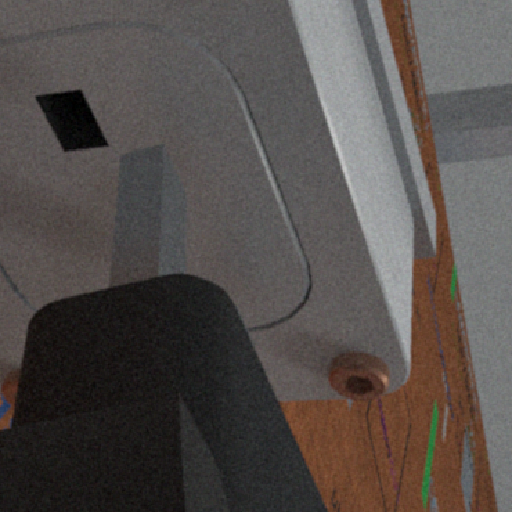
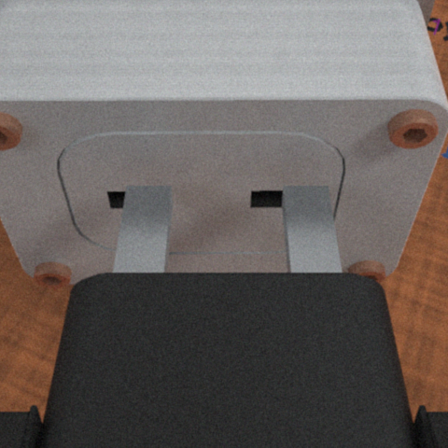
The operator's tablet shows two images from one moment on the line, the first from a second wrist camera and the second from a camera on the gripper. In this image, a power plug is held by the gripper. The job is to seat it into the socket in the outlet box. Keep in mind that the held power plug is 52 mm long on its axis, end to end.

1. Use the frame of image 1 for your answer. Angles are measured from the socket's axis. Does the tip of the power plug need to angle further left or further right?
Further right
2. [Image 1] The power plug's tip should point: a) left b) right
b
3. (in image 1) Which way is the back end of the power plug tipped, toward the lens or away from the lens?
Toward the lens
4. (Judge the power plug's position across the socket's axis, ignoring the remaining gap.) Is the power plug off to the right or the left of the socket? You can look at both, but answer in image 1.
It's off to the right.
